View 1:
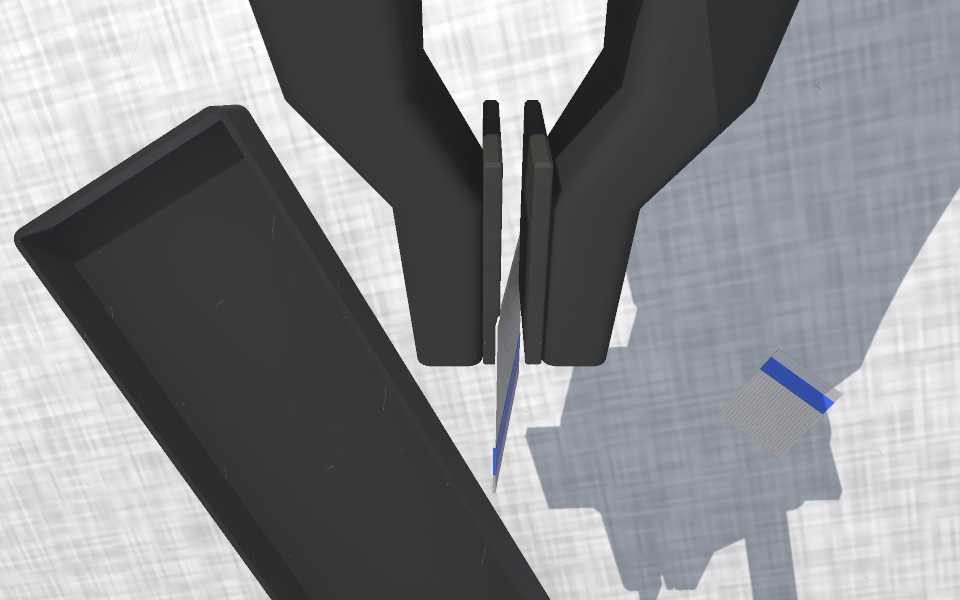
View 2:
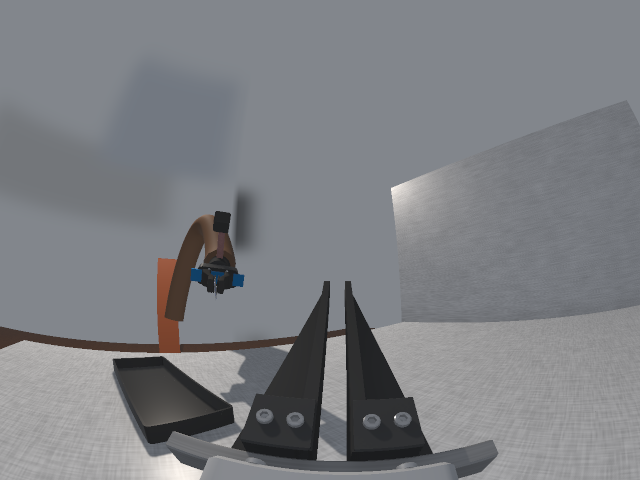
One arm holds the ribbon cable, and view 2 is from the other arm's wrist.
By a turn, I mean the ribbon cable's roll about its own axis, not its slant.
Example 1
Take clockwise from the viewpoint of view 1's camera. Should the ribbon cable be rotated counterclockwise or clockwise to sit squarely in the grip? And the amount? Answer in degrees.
Counterclockwise, 10 deg
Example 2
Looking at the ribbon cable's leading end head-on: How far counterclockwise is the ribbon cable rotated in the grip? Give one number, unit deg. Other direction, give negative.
10
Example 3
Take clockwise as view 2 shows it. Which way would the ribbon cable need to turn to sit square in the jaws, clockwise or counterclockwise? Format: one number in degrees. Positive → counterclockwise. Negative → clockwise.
-10
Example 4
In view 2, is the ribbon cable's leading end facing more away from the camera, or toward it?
Toward
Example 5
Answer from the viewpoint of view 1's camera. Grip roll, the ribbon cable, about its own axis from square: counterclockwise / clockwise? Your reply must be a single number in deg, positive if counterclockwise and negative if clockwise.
-10
